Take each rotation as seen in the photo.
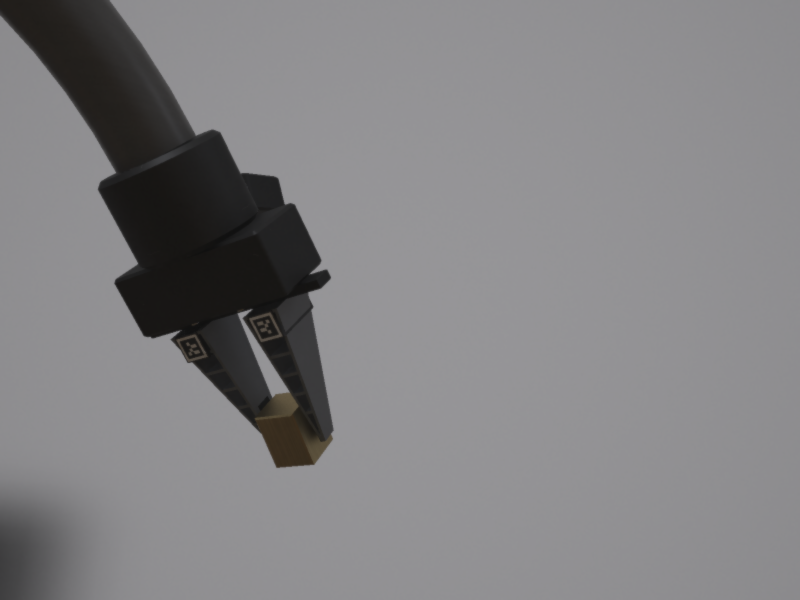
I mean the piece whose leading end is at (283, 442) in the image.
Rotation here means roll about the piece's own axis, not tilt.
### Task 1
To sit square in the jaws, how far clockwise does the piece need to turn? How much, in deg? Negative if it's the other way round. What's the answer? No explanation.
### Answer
-5
